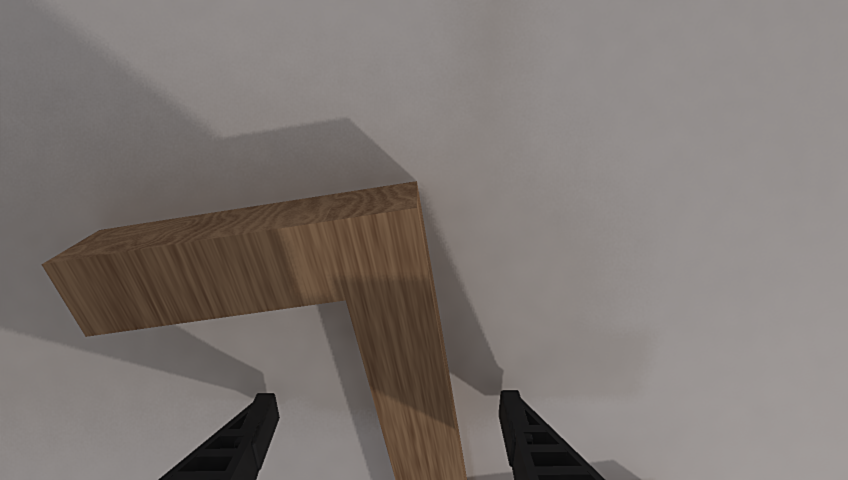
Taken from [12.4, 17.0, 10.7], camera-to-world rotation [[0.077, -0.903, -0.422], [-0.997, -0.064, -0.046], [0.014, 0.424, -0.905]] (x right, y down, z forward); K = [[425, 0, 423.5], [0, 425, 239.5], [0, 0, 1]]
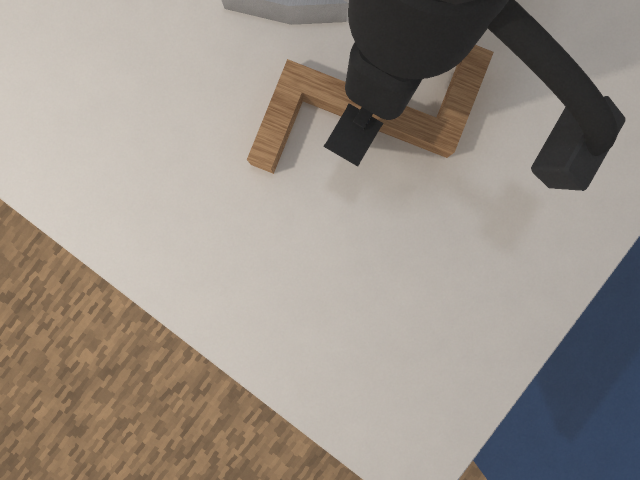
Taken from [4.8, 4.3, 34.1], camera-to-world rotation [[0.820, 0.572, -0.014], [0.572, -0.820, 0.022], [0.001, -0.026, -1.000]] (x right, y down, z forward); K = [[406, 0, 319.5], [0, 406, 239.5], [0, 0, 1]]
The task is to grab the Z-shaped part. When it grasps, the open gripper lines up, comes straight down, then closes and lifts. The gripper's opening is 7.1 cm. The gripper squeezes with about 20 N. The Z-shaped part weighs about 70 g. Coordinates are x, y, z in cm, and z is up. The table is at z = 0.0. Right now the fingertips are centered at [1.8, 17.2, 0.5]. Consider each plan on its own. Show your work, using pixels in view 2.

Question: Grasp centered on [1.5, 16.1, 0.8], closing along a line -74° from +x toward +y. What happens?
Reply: Open fingertips: [354, 151] and [382, 70]
Their height above the table: 0.8 cm
Way in: clear.
The fingers overlap it by 1.2 cm from their tips.
Width at the pads: 2.0 cm
Once gripped, the pads press on it head-on.
Weight: about 70 g
Center of mass: [369, 109], 0.1 cm horizontally from the middle of where it's gripped
The pads can hold that.
Answer: It's held firmly, and lifts cleanly.

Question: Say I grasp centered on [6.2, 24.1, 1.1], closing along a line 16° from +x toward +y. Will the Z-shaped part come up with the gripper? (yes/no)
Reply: Open fingertips: [431, 49] and [513, 76]
Their height above the table: 1.1 cm
Way in: clear.
The fingers overlap it by 0.9 cm from their tips.
Width at the pads: 2.0 cm
Once gripped, the pads press on it head-on.
Weight: about 70 g
Center of mass: [369, 109], 9.5 cm horizontally from the middle of where it's gripped
The pads can hold that.
Answer: yes

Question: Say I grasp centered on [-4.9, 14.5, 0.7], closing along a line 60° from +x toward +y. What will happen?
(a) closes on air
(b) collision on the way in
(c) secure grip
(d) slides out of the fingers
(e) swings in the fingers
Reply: Open fingertips: [255, 101] and [332, 64]
Their height above the table: 0.7 cm
Way in: clear.
The fingers overlap it by 1.3 cm from their tips.
They meet a corner or a slope.
That's too steep for friction to hold.
Answer: d

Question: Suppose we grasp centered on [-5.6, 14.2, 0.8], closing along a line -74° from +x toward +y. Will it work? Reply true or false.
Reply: Open fingertips: [271, 121] and [299, 40]
Their height above the table: 0.8 cm
Way in: a finger hits the Z-shaped part at [276, 119].
Answer: false

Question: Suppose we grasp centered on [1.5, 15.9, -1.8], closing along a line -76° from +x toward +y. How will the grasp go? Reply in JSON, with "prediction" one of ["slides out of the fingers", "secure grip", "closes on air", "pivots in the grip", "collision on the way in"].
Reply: Open fingertips: [349, 159] and [377, 85]
Their height above the table: -1.8 cm
Way in: a finger hits the table at [345, 153].
Answer: {"prediction": "collision on the way in"}

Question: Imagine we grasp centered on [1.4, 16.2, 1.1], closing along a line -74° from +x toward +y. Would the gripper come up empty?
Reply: Open fingertips: [355, 148] and [383, 67]
Their height above the table: 1.1 cm
Way in: clear.
The fingers overlap it by 0.9 cm from their tips.
Width at the pads: 2.0 cm
Once gripped, the pads press on it head-on.
Weight: about 70 g
Center of mass: [369, 109], 0.1 cm horizontally from the middle of where it's gripped
The pads can hold that.
Answer: No
